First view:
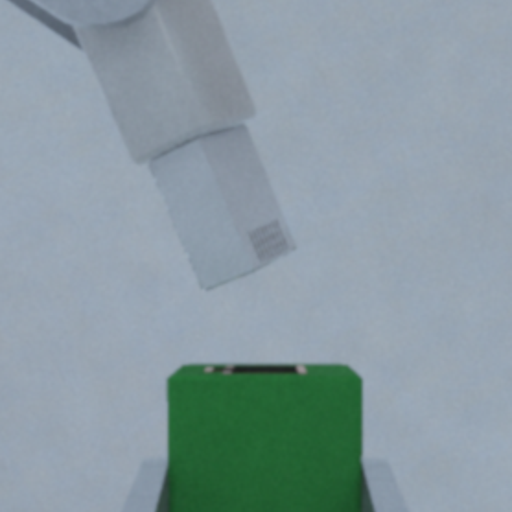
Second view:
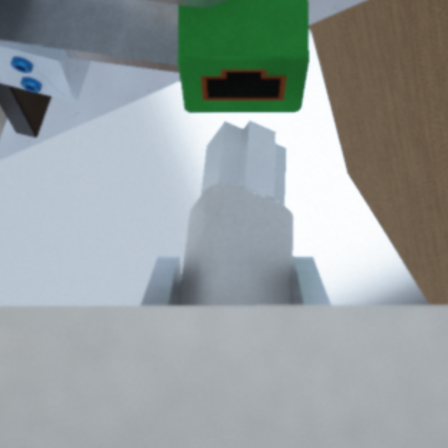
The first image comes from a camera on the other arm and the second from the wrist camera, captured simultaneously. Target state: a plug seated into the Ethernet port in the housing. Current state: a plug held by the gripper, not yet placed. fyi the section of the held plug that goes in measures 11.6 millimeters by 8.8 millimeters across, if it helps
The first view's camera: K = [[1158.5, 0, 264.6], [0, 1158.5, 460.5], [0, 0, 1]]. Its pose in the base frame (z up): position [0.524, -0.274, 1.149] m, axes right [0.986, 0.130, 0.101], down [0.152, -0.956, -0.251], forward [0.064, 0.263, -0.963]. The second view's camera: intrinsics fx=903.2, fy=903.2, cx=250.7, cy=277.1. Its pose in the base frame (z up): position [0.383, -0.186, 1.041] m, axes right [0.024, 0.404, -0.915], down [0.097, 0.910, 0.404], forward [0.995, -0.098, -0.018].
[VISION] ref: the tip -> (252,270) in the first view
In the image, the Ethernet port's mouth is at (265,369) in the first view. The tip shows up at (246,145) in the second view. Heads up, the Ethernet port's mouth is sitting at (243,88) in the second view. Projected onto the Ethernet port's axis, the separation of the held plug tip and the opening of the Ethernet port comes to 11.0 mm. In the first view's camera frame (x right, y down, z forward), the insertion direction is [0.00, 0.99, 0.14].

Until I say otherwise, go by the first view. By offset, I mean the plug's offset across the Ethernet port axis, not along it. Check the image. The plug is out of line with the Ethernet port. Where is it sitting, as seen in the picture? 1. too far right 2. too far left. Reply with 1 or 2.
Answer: 2

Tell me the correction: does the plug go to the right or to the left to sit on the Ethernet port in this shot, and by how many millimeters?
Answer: To the right, 1.4 millimeters
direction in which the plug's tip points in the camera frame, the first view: [0.39, 0.90, 0.19]
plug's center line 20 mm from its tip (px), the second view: (240,238)
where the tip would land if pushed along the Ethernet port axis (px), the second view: (246,84)
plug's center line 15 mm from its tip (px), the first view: (197,141)

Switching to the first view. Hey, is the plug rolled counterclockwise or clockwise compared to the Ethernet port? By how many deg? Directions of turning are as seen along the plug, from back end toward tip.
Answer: 28 degrees clockwise

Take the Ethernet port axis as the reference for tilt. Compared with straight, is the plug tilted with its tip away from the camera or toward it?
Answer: It's tilted with its tip away from the camera.

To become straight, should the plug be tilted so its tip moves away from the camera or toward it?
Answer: It should be tilted so its tip moves toward the camera.
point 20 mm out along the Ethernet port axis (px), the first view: (265,186)
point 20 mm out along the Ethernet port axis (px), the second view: (244,200)
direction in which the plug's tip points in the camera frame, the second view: [0.05, -0.79, 0.61]
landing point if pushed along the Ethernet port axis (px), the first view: (252,369)
